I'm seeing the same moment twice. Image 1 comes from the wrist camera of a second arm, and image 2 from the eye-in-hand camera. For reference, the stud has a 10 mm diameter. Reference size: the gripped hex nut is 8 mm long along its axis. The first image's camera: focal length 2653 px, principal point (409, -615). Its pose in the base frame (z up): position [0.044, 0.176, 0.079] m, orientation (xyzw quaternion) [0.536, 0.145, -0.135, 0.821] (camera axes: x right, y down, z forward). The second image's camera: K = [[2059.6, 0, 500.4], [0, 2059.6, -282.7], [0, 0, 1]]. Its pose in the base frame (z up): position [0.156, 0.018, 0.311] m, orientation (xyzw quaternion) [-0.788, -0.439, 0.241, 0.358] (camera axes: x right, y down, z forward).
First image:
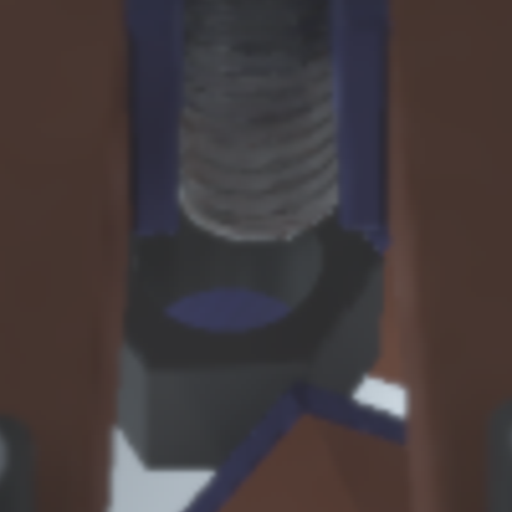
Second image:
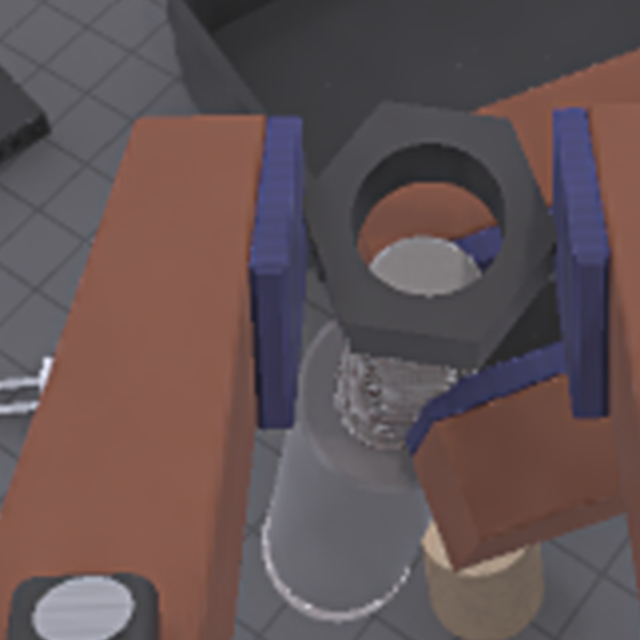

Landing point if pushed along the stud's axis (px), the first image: (228, 197)
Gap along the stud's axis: 4.4 mm
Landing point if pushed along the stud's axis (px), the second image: (423, 272)
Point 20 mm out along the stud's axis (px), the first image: (262, 453)
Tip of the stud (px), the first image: (260, 188)
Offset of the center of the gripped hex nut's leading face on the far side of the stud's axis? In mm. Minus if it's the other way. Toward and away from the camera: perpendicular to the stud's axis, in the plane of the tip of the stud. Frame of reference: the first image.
-0.6
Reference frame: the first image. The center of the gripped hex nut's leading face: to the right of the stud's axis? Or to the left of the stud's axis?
Left
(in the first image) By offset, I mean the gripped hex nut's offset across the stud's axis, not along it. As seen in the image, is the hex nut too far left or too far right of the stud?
Too far left
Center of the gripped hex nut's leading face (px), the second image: (430, 253)
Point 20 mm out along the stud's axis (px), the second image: (456, 209)
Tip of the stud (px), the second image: (424, 298)
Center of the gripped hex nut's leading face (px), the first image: (228, 257)
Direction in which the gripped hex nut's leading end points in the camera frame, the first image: [0.04, -0.88, -0.48]
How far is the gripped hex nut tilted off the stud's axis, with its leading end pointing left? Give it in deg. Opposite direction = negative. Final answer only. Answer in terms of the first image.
-1
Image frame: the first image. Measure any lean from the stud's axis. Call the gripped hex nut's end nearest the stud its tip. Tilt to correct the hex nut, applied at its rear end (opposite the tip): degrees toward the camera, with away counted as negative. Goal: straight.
7°
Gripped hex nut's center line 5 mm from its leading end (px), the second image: (429, 233)
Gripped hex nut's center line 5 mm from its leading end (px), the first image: (228, 318)
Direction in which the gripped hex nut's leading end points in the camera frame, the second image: [-0.02, 0.52, 0.86]
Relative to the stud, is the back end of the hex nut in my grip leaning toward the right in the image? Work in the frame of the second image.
No
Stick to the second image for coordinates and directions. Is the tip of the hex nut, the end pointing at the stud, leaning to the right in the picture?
Yes
